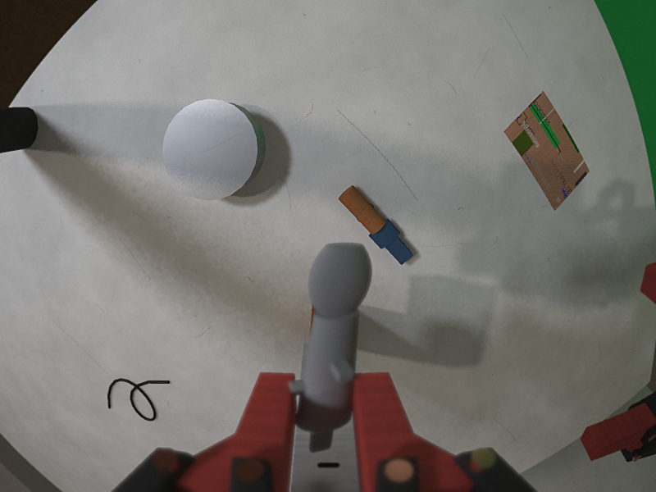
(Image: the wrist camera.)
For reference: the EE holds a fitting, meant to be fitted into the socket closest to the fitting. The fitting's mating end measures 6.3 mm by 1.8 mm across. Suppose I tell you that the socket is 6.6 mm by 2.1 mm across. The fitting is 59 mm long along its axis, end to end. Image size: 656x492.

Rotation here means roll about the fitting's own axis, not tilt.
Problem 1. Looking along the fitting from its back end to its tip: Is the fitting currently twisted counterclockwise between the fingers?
yes
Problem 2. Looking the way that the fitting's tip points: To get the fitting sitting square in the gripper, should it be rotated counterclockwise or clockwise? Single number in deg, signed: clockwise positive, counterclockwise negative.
20
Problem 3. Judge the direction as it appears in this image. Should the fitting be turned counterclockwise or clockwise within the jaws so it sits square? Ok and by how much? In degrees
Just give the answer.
20 deg clockwise
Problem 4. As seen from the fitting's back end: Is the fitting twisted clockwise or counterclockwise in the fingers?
counterclockwise
